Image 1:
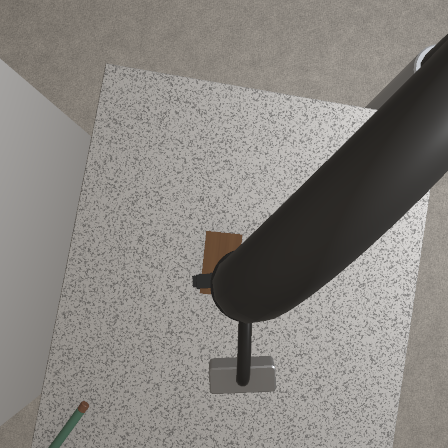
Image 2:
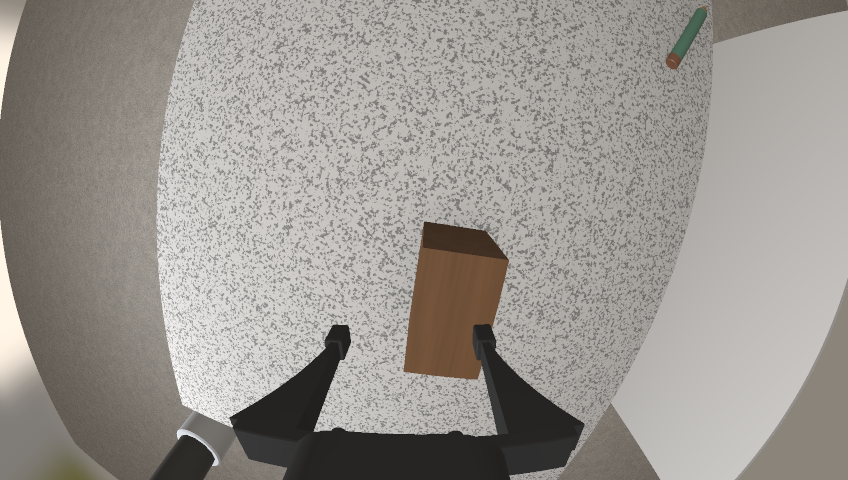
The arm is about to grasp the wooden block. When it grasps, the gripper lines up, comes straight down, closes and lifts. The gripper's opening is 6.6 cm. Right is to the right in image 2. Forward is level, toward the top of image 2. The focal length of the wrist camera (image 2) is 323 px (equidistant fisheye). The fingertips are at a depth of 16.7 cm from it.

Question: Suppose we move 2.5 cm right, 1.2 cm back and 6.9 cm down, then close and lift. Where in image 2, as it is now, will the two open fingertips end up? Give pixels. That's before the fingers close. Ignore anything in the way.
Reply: (404, 302) and (492, 300)

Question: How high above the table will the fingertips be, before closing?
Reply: 6.2 cm

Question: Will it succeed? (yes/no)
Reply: yes

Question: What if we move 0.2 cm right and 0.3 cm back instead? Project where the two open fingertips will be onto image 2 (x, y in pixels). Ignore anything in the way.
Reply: (355, 339) and (476, 338)

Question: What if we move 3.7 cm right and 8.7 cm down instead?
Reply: (420, 278) and (503, 276)

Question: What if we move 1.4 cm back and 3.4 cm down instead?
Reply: (363, 326) and (464, 325)

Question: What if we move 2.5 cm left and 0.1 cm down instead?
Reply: (308, 330) and (426, 333)
